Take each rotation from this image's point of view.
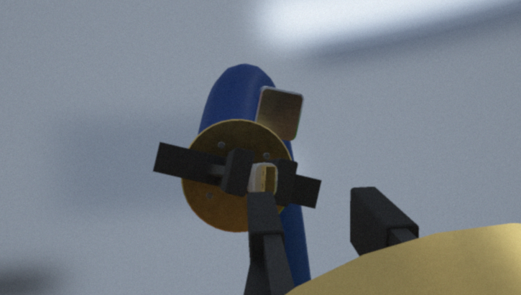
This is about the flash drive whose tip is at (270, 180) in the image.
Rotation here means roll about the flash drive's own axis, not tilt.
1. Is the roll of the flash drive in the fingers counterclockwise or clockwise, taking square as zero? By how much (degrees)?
Counterclockwise, 10°

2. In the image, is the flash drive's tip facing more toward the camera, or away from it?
Toward

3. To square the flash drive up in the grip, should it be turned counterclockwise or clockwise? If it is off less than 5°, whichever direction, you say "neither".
Clockwise
